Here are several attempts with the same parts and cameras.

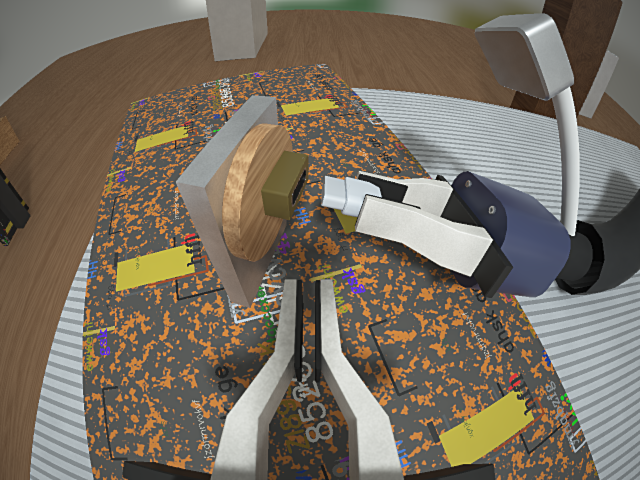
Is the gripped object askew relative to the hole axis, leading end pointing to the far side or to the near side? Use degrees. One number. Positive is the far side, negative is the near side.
-16

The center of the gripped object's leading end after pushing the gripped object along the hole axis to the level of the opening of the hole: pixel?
(301, 185)

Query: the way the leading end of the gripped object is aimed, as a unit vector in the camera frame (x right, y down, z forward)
[-0.97, -0.19, -0.11]

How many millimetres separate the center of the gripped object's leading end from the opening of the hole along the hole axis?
12.5 mm

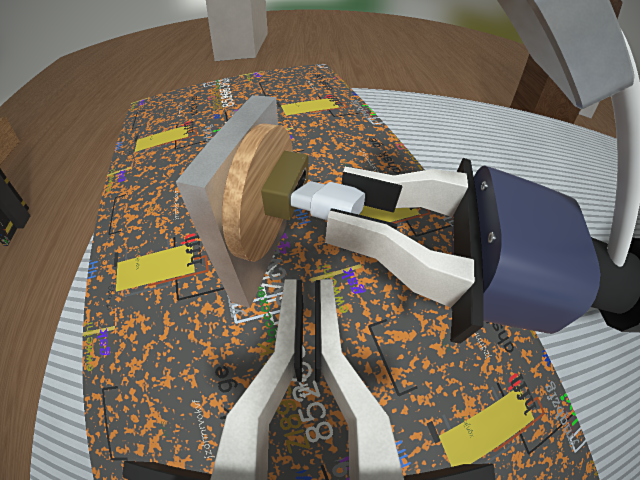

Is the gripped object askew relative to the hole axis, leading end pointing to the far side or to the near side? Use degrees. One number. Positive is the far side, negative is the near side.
12

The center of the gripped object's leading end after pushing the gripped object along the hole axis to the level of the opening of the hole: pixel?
(296, 192)

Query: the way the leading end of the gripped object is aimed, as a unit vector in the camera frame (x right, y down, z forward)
[-0.89, -0.27, 0.37]

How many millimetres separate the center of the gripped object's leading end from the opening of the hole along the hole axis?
2.5 mm

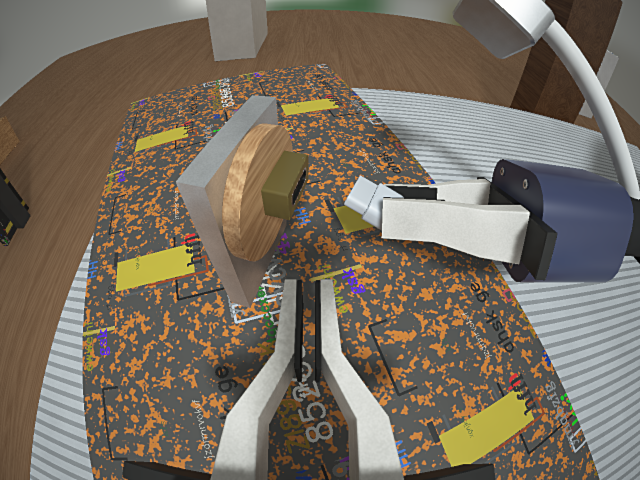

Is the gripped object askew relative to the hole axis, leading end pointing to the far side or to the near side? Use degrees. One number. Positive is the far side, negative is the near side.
-4

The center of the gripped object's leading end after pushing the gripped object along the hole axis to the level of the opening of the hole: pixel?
(302, 179)

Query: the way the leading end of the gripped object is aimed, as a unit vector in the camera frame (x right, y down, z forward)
[-0.87, -0.50, 0.05]

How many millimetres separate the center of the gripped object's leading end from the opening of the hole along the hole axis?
27.8 mm

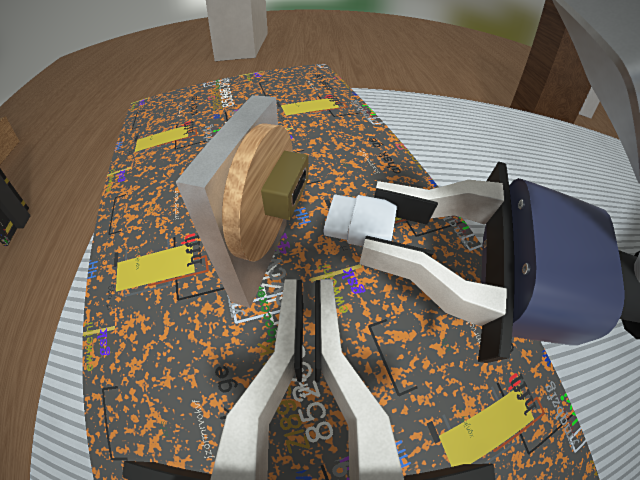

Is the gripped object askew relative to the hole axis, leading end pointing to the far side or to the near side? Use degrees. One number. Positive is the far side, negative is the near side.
2

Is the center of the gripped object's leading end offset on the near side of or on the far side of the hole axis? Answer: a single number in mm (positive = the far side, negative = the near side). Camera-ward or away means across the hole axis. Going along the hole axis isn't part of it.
-11.3

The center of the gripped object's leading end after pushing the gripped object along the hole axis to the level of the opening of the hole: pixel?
(289, 205)

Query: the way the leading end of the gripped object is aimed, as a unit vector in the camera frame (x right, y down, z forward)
[-0.96, -0.19, 0.21]

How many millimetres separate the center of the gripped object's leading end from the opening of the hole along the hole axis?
20.7 mm

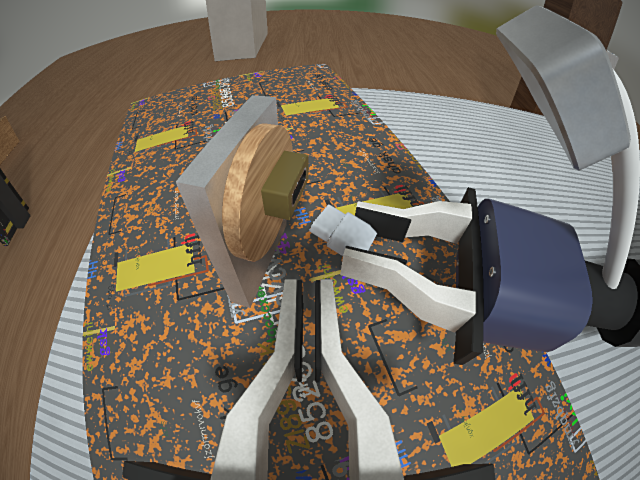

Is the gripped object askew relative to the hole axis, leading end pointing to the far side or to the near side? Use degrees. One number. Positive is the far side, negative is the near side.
0

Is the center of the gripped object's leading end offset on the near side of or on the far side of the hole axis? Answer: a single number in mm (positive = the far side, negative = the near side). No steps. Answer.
5.0

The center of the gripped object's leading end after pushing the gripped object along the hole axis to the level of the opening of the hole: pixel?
(296, 212)

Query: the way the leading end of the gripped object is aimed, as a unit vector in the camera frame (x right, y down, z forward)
[-0.85, -0.52, 0.12]

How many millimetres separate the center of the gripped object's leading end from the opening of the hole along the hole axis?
13.4 mm

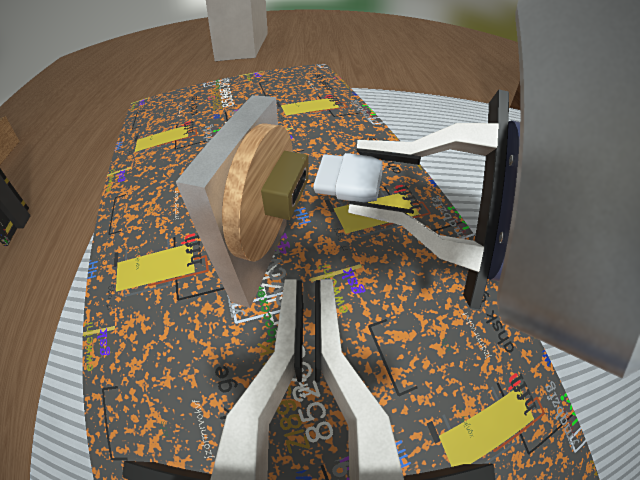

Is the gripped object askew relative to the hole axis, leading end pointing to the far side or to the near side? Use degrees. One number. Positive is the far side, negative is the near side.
7

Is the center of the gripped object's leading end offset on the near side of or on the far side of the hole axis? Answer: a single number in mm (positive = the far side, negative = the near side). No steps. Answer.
-1.1

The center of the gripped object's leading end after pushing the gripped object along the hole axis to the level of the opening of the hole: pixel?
(302, 169)

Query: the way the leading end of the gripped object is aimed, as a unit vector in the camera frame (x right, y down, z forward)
[-0.94, -0.16, 0.29]

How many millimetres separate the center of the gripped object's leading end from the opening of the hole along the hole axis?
9.8 mm
